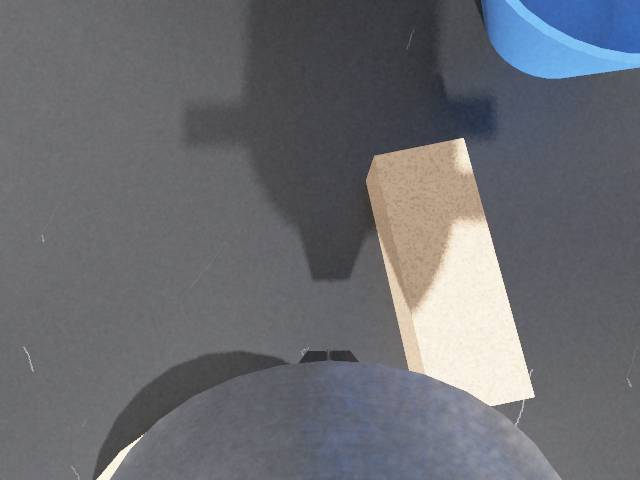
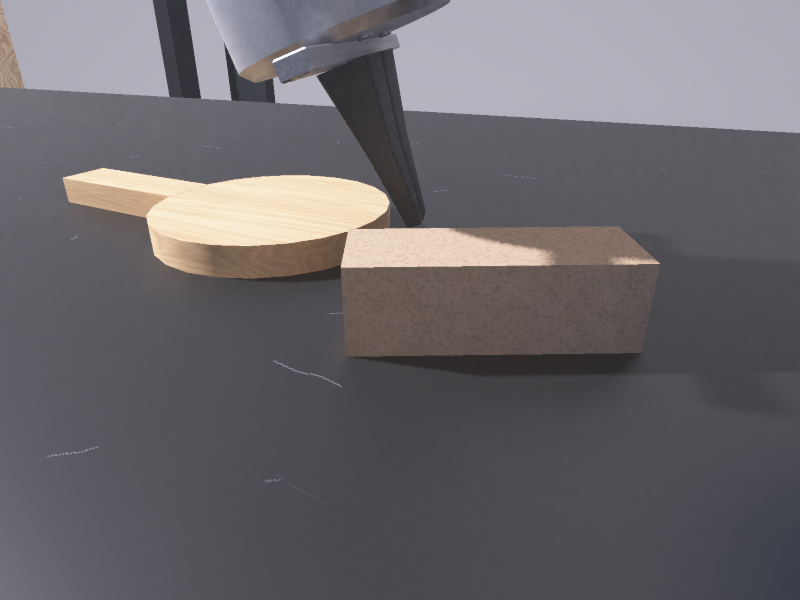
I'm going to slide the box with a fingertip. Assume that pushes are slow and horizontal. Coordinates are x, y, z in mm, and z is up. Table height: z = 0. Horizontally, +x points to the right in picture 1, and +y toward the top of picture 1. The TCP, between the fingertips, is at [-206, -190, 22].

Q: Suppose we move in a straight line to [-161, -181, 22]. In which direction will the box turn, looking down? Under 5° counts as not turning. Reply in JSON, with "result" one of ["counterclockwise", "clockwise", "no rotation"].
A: {"result": "counterclockwise"}
